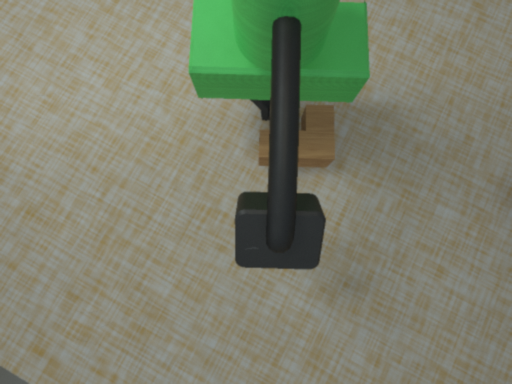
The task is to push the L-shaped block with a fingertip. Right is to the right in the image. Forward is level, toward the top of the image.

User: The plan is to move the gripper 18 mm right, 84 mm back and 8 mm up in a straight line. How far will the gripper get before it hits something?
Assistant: About 21 mm
